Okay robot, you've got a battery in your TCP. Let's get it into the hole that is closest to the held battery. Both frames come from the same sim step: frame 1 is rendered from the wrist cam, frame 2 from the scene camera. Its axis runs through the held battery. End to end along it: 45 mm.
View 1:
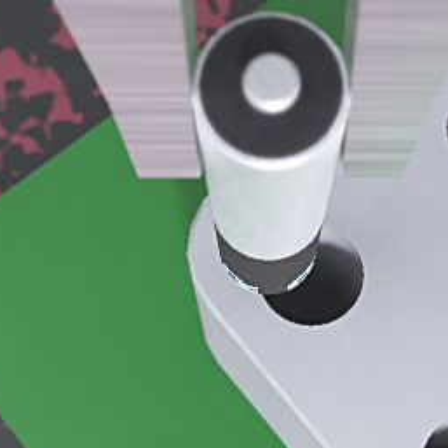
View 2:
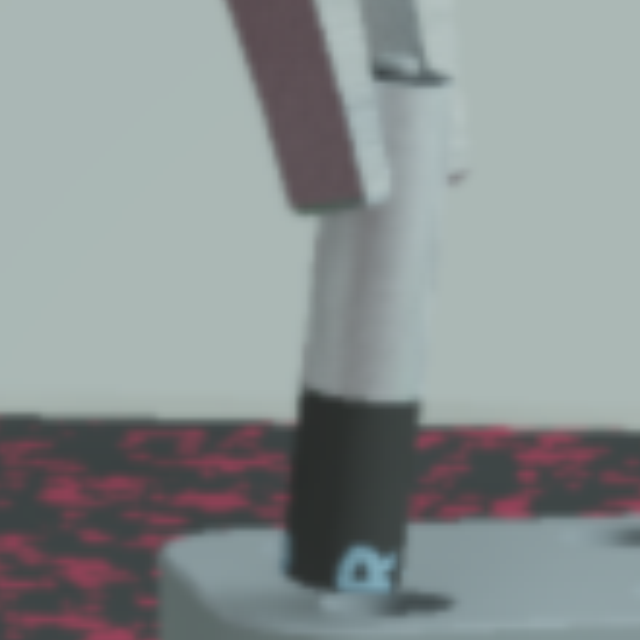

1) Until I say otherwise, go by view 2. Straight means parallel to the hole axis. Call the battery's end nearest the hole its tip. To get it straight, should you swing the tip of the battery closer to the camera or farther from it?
closer

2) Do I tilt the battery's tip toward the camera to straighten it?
Yes.

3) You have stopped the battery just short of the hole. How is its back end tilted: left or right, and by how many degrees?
Right, 6°

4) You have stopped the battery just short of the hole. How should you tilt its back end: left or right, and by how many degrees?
Left, 6°

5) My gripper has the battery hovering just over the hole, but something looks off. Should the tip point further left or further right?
Further right.

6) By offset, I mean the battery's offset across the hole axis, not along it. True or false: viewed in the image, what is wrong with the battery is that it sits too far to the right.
False

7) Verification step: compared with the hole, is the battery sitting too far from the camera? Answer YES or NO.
NO

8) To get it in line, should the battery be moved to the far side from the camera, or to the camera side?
To the far side from the camera, 3.3 mm.

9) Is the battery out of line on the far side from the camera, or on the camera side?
On the camera side, 3.3 mm.
